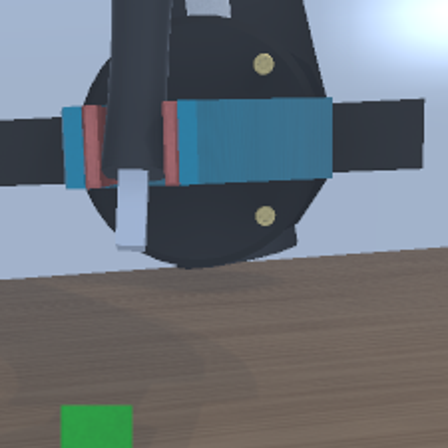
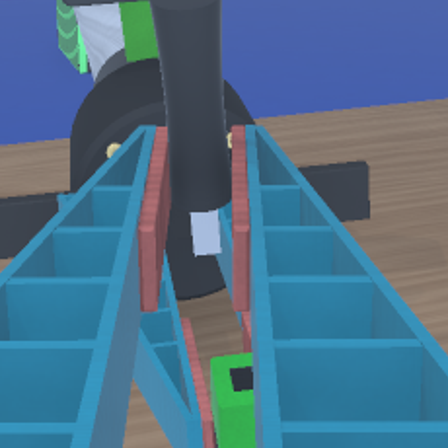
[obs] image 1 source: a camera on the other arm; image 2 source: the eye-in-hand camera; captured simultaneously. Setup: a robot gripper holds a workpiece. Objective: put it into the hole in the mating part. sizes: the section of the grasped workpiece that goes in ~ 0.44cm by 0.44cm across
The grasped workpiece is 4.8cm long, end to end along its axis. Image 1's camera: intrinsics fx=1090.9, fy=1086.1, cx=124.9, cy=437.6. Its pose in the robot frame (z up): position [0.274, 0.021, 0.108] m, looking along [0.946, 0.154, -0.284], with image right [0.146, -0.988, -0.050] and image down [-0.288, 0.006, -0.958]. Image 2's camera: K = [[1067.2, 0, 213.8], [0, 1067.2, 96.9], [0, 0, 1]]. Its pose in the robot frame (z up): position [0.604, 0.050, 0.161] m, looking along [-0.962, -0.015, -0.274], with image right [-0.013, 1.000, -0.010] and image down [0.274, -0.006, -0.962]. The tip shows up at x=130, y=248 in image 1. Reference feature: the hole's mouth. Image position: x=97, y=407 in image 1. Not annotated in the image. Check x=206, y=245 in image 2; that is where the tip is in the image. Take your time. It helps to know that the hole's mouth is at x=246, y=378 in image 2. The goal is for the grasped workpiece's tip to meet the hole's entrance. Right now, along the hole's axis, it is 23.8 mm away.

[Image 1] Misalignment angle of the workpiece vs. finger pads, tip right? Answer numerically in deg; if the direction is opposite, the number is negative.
-3
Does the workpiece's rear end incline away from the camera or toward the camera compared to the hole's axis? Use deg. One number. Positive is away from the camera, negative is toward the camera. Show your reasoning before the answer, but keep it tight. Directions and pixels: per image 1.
Tip at x=130, y=248
30 mm back along its center line: x=139, y=54
If it were straight, that would be at x=130, y=55
The difference has a component of 0.6 px toward the camera
At about 2.53 px/mm, that's 0.6 / 2.53 = 0.2 mm
Its rear end leans asin(0.2 / 30) = 0° that way
So: 0
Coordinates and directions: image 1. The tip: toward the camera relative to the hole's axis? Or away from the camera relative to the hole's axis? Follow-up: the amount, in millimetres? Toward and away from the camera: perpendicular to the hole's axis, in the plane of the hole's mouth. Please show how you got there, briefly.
Image 1: tip at x=130, y=248, hole at x=97, y=407
Image 2: tip at x=206, y=245, hole at x=246, y=378
Let g be the gap along the axis, d the offset away from image 1's camera, and s the offset to the right in image 1
s ≈ 5.2 mm
In image 1 it looks 24.4 mm out along the axis: 1.0 g - 0.07 d = 24.4
In image 2 it looks 21.3 mm out along the axis: 0.65 g - 0.75 d - 0.14 s = 21.3
Solving: g = 23.8 mm, d = -8.8 mm
So: 8.8 mm toward
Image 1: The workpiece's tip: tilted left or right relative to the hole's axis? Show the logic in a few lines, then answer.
Tip at x=130, y=248
30 mm back along its center line: x=139, y=54
If it were straight, that would be at x=130, y=55
The difference has a component of 8.8 px right
At about 6.52 px/mm, that's 8.8 / 6.52 = 1.3 mm
Its rear end leans asin(1.3 / 30) = 2° that way, so its tip points left
So: Left
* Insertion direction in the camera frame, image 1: [0.00, 1.00, -0.04]
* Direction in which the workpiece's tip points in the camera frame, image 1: [-0.05, 1.00, -0.03]
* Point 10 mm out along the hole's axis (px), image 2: x=246, y=338
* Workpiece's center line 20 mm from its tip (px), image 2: x=198, y=151
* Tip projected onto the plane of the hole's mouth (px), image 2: x=209, y=344
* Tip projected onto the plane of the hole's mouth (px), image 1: x=130, y=403
